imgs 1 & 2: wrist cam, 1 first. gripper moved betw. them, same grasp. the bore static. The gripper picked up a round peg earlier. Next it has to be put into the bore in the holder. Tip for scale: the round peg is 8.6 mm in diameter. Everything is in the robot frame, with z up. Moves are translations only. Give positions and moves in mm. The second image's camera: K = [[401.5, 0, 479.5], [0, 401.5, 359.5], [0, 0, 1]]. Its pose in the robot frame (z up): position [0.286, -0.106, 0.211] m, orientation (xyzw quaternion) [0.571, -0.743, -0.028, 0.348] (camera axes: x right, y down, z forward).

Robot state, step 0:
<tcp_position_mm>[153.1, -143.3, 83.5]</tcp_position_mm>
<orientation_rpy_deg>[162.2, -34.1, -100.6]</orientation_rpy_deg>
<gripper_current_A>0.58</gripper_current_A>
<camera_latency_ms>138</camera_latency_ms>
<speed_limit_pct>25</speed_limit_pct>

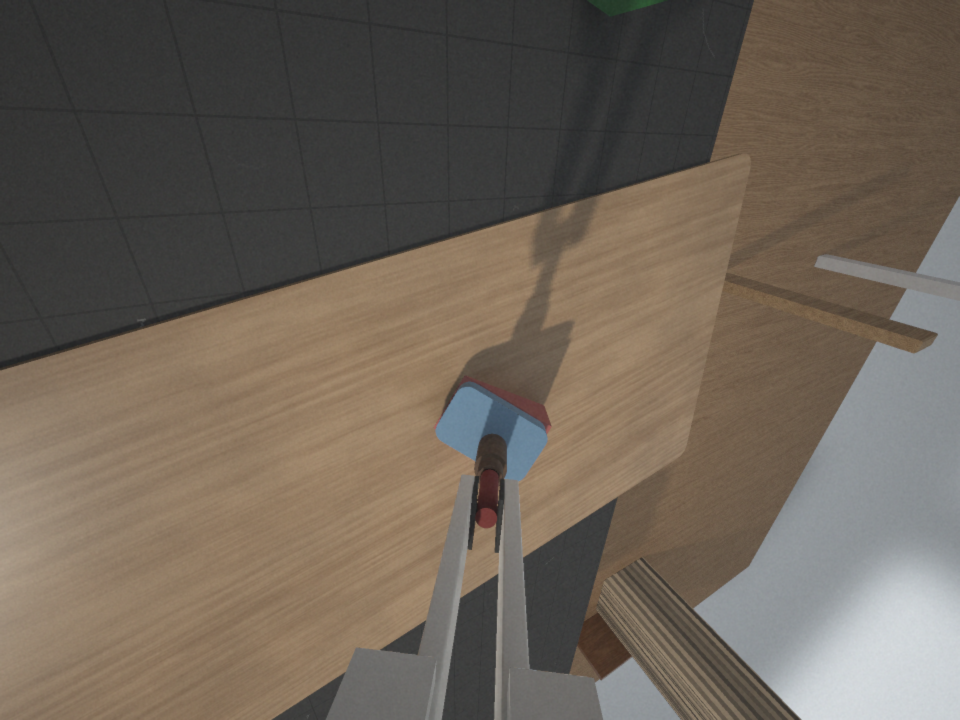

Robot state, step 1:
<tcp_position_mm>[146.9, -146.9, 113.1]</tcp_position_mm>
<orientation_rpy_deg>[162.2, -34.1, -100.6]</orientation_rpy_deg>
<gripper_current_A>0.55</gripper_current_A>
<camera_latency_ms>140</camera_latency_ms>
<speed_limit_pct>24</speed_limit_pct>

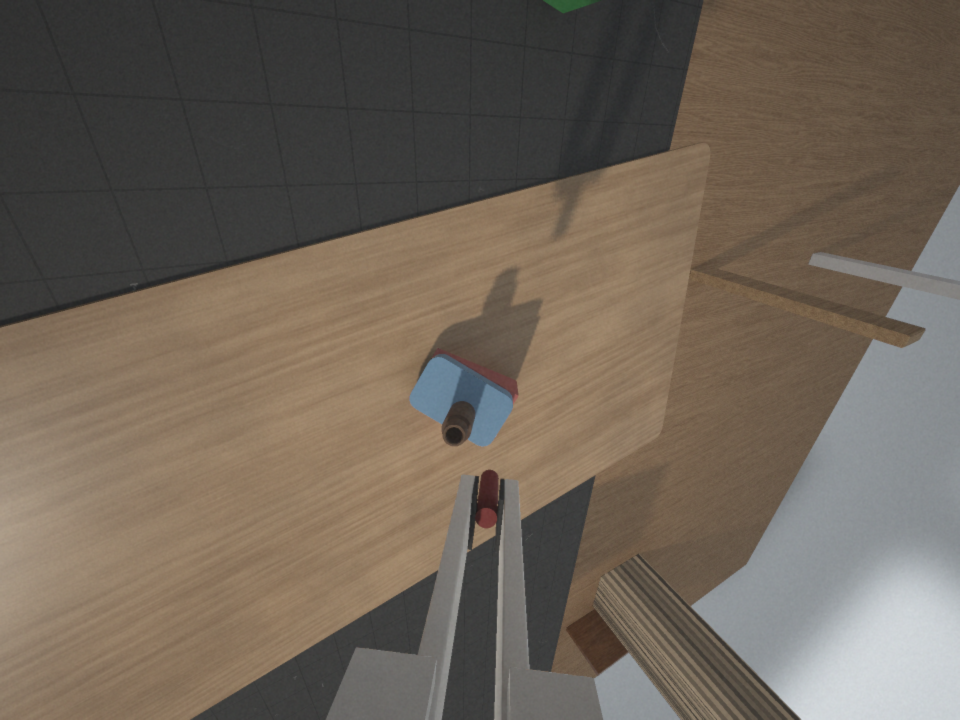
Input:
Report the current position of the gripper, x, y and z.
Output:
[146.9, -146.9, 113.1]
